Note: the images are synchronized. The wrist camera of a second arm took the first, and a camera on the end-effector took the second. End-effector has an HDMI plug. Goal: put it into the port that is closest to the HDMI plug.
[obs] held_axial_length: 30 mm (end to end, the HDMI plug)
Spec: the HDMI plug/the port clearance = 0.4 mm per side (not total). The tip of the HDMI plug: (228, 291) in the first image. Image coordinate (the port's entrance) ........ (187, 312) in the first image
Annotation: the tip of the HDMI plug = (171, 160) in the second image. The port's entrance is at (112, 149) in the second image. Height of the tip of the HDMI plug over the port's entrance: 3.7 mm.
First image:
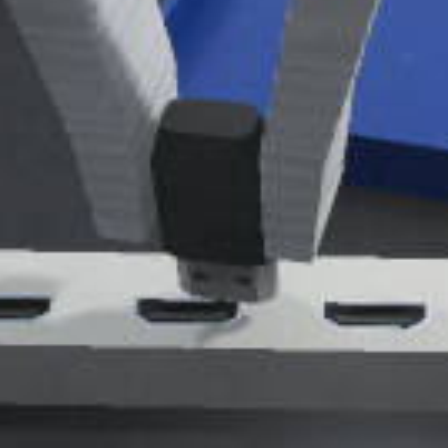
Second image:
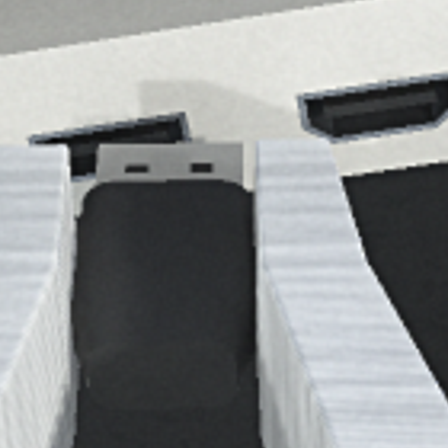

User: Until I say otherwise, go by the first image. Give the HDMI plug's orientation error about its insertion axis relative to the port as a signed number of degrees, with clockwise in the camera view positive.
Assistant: 9°
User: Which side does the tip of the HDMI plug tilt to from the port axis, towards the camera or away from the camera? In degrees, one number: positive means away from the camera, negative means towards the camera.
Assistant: 0
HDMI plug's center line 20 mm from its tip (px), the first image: (216, 179)
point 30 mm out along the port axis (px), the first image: (168, 141)
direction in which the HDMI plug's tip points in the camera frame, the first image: [-0.01, 0.66, 0.75]
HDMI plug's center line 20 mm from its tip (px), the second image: (165, 296)
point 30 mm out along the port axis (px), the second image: (99, 358)
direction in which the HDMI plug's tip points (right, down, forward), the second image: [0.00, -0.60, 0.80]
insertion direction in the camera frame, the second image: [-0.02, -0.60, 0.80]
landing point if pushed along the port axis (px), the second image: (171, 137)
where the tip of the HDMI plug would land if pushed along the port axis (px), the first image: (229, 310)
